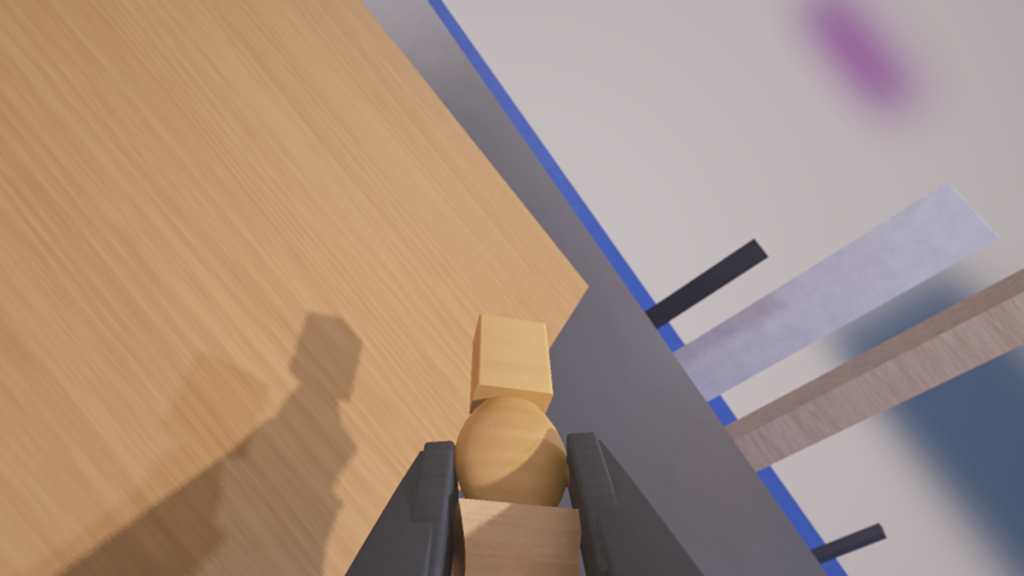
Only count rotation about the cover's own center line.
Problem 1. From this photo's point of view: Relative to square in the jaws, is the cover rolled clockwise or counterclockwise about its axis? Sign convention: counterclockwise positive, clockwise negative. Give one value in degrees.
-14
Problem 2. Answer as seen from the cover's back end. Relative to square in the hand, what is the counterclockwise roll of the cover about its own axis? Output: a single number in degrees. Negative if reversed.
-14
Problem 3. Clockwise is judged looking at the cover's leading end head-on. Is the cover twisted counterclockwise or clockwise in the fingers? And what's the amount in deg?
14 deg counterclockwise
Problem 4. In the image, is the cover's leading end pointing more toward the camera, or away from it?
away
